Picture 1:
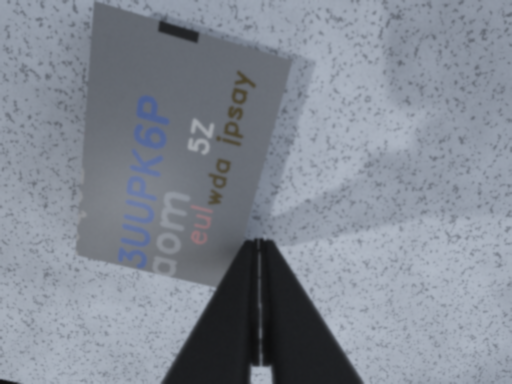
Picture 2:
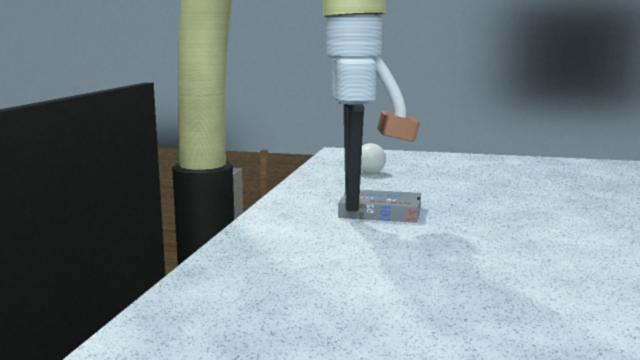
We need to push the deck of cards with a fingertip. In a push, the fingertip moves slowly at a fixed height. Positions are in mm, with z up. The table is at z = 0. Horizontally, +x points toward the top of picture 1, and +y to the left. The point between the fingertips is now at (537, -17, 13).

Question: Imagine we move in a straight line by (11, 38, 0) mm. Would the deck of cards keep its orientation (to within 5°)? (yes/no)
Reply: no
